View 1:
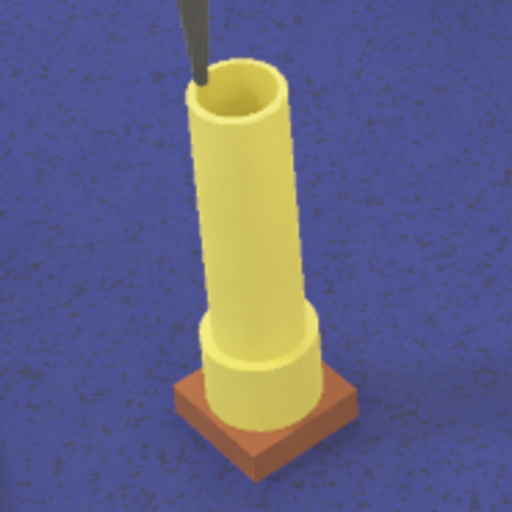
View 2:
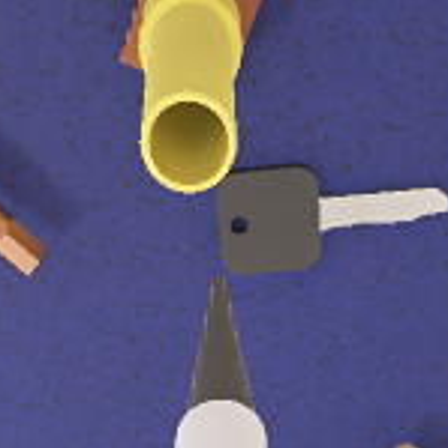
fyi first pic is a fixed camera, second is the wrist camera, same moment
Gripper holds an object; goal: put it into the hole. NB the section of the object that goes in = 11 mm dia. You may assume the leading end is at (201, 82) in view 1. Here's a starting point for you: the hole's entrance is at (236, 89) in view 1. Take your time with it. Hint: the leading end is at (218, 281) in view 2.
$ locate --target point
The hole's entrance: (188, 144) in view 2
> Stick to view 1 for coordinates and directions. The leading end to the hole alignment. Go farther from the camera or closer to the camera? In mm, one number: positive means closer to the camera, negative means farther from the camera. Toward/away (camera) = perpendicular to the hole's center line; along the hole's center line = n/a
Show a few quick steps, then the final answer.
View 1: leading end at (201, 82), hole at (236, 89)
View 2: leading end at (218, 281), hole at (188, 144)
Let g be the gap along the axis, d the offset away from view 1's camera, and s the offset to the right in view 1
s ≈ -5.4 mm
In view 1 it looks 1.8 mm out along the axis: 0.77 g + 0.64 d = 1.8
In view 2 it looks 20.8 mm out along the axis: 0.32 g - 0.76 d - 0.57 s = 20.8
Solving: g = 16.1 mm, d = -16.5 mm
Answer: -16.5
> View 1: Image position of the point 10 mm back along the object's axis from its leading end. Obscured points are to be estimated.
(196, 31)
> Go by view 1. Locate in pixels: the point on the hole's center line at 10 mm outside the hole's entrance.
(232, 41)
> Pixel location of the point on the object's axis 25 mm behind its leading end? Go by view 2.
(219, 349)
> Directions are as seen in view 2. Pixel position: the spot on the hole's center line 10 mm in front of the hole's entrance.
(188, 165)
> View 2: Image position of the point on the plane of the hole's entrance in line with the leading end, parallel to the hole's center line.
(218, 242)
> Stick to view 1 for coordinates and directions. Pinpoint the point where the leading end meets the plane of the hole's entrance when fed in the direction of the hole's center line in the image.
(209, 161)
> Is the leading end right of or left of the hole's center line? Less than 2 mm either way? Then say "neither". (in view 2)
Right
